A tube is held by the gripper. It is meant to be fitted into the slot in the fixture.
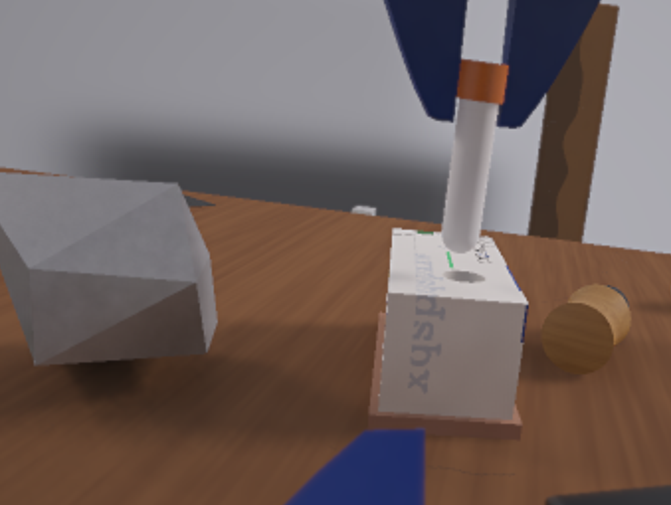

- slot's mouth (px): (463, 276)
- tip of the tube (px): (457, 252)
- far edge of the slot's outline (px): (464, 271)
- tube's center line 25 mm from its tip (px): (470, 164)
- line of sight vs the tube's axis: 75.7°
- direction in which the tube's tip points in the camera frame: [-0.14, 0.95, 0.29]
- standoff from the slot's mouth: 7.7 mm
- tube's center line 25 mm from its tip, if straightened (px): (467, 163)
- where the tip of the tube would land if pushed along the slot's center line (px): (455, 278)
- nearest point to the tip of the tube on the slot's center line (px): (466, 250)

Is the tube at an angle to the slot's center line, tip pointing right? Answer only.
no

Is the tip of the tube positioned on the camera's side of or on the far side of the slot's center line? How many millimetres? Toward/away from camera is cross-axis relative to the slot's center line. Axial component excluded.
Hard to tell from this view: probably between 6.0 mm to the camera's side and 4.0 mm to the far side. I'd look again from closer, or from another side.

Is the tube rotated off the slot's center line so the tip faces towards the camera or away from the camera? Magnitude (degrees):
away, 1.6°
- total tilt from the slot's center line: 2.2°
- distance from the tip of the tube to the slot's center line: 4.3 mm
